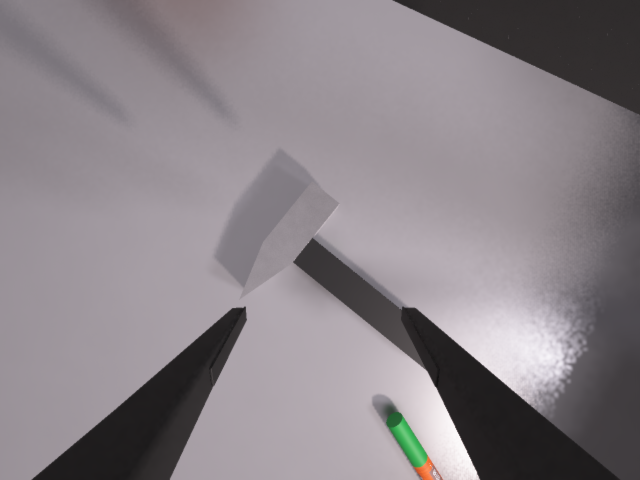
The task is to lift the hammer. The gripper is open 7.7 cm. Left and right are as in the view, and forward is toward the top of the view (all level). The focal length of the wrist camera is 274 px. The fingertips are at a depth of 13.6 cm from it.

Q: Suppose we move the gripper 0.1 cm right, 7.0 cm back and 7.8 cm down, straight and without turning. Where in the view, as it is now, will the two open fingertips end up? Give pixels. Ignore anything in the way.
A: (276, 376) and (374, 376)

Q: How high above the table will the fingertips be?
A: 3.4 cm

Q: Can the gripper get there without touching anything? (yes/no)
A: yes

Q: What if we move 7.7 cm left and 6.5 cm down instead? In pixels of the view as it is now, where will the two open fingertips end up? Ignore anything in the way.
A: (166, 289) and (270, 289)

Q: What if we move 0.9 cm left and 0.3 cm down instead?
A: (229, 311) and (381, 311)

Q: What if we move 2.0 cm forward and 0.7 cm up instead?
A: (242, 274) and (405, 273)

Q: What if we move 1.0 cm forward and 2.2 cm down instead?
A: (256, 285) and (390, 285)

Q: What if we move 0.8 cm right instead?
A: (263, 313) and (418, 313)

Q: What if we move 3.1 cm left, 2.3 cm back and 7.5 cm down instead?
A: (233, 316) and (332, 316)

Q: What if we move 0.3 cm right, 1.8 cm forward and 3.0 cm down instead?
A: (265, 270) and (392, 270)

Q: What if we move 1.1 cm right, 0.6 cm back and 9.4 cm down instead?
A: (290, 290) and (382, 290)
